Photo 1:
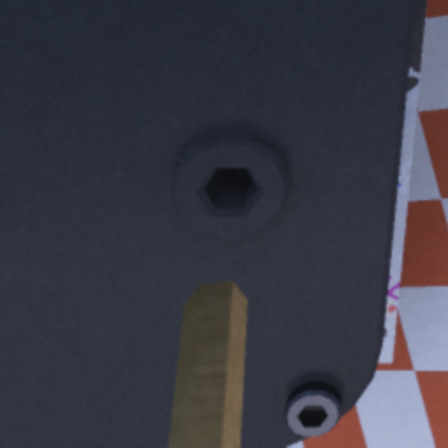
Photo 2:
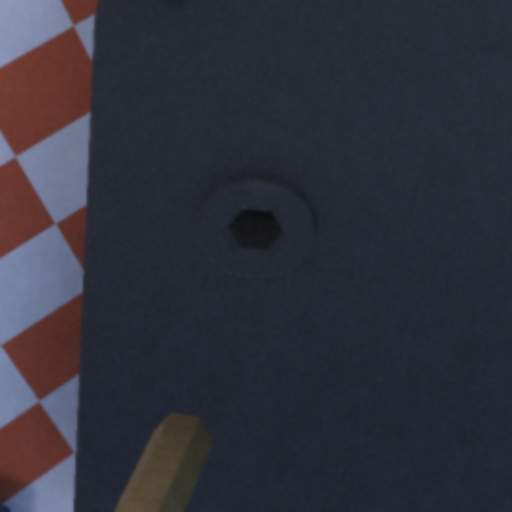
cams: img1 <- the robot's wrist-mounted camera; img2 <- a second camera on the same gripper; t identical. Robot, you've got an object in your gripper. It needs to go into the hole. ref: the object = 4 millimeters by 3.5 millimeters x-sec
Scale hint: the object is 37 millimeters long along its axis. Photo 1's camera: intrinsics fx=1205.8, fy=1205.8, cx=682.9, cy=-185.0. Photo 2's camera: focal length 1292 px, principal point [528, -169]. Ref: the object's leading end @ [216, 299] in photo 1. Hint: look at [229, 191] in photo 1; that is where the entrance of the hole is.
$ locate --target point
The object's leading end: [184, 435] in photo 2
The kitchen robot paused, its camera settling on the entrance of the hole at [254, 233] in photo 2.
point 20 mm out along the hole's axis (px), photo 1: [182, 355]
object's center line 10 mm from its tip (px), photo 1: [206, 421]
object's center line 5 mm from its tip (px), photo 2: [159, 488]
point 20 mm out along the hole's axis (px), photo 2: [205, 435]
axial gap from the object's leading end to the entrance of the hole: 17.7 mm
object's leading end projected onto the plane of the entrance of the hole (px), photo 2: [231, 258]
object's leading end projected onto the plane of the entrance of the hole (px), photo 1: [252, 163]
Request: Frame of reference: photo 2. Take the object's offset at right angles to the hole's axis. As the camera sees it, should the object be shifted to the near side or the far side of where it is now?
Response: the near side
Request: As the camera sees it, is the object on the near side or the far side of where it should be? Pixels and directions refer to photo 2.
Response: the far side
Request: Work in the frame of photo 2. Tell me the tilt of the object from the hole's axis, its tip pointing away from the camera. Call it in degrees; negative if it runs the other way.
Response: 7
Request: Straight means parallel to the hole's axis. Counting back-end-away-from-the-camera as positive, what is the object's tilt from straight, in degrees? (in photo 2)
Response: -7 degrees
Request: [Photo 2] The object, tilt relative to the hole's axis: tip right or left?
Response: right
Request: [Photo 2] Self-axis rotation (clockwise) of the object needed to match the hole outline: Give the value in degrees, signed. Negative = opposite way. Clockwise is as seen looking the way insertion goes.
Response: 0
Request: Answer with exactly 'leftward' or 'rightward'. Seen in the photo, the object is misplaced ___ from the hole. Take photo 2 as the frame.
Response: leftward
